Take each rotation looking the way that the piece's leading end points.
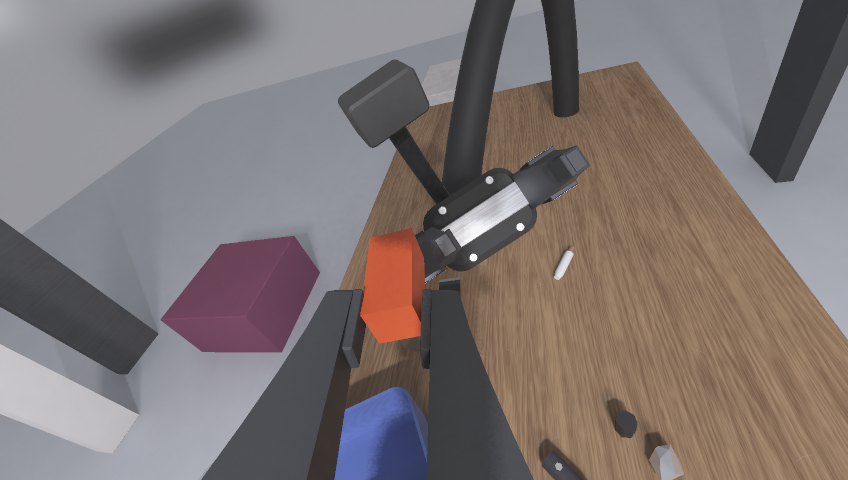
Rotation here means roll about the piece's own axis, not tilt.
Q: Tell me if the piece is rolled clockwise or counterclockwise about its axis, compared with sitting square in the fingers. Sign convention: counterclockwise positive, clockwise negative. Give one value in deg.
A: 14
